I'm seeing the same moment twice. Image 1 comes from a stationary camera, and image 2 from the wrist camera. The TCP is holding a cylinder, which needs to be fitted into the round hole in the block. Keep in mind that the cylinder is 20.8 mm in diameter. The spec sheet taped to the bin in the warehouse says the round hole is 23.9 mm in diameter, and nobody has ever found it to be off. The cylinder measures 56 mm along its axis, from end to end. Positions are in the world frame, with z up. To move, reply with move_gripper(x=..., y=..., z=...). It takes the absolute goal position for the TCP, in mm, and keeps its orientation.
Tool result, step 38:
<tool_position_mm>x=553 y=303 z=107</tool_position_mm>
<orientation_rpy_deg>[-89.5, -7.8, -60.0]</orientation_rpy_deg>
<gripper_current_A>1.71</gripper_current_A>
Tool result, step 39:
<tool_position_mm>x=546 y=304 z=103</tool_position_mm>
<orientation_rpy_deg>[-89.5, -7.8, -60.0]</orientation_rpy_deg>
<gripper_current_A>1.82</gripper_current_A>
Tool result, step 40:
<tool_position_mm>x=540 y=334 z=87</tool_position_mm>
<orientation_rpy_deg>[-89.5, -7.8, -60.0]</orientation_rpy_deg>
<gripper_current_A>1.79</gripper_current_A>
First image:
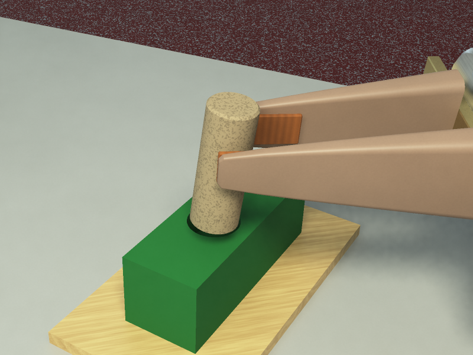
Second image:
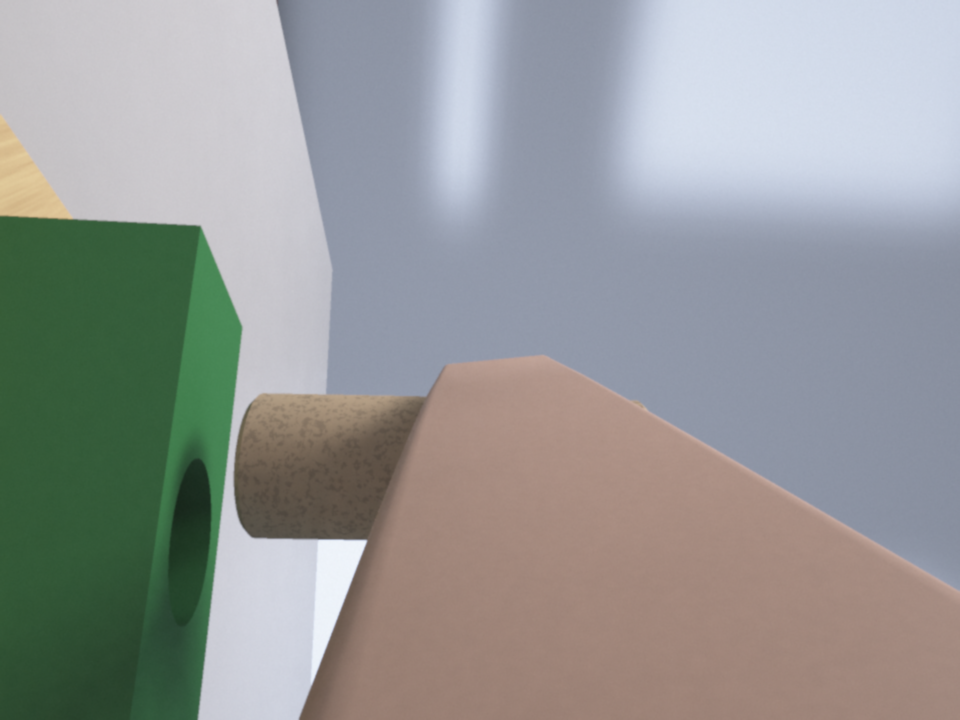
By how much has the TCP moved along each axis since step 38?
x=-13 y=31 z=-20

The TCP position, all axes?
x=540 y=334 z=87

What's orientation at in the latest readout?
[-89.5, -7.8, -60.0]

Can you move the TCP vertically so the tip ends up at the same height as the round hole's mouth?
move_gripper(x=540, y=334, z=78)
